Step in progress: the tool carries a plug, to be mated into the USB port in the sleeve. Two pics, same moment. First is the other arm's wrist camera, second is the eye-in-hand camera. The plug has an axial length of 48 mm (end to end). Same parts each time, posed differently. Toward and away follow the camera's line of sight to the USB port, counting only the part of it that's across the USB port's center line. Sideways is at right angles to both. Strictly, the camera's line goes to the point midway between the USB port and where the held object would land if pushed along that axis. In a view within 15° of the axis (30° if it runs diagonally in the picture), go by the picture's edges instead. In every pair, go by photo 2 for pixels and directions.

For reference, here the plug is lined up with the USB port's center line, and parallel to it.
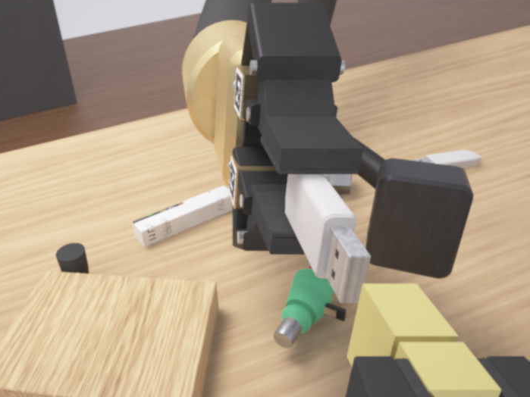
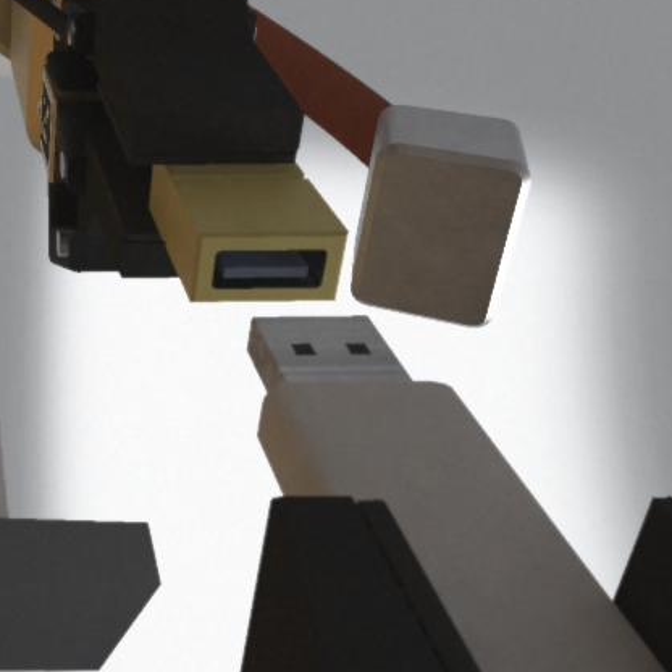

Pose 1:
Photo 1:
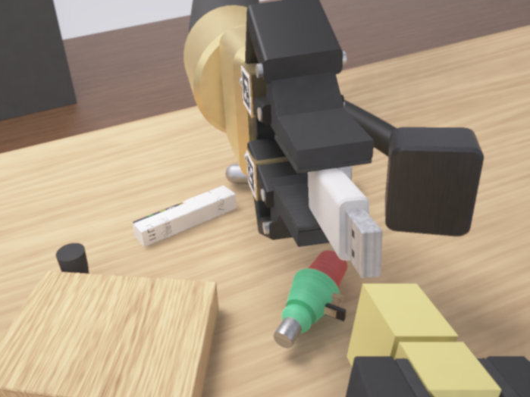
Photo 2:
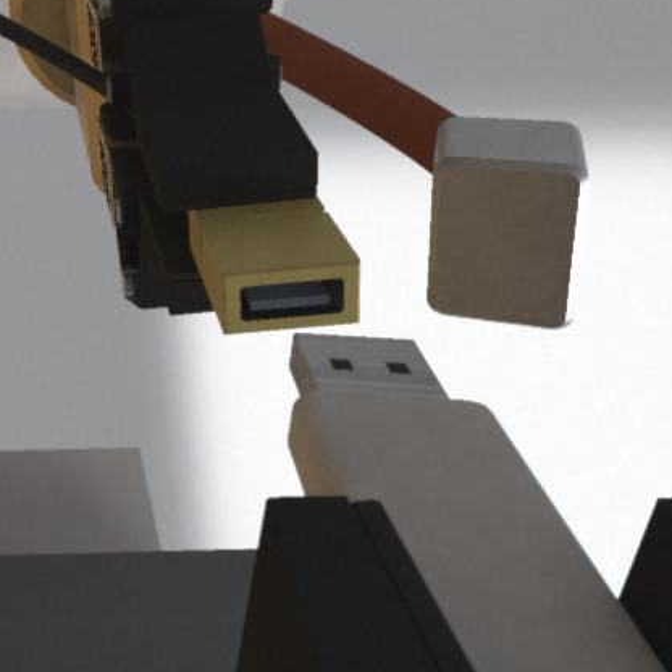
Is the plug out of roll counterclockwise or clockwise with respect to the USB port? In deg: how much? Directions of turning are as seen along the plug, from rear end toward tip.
clockwise, 7.9°

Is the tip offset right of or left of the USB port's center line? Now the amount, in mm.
right, 3 mm

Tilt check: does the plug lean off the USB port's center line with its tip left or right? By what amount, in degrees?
right, 2.2°

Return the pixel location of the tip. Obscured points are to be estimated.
(350,353)

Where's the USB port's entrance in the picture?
(291,300)

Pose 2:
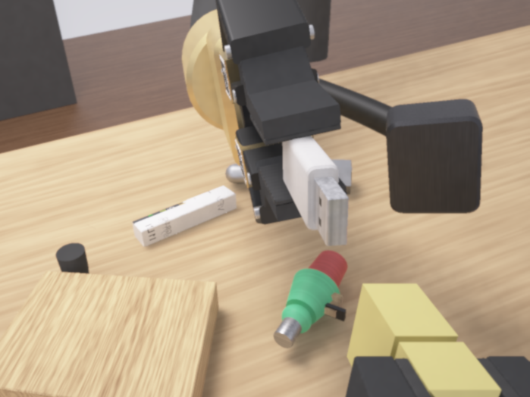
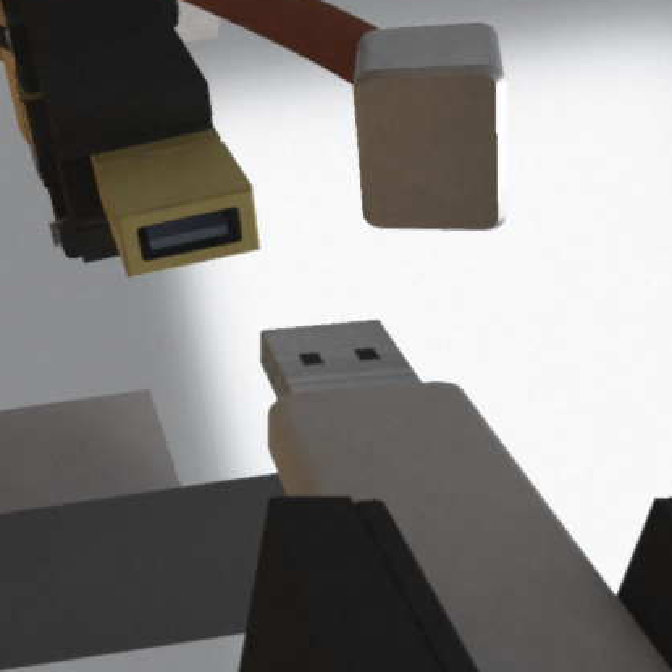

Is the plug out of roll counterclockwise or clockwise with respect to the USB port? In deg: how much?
clockwise, 6.4°

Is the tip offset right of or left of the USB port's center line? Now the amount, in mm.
right, 7 mm

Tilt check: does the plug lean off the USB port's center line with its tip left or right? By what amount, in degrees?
right, 1.0°

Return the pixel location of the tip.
(318,341)

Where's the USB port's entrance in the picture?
(189,234)
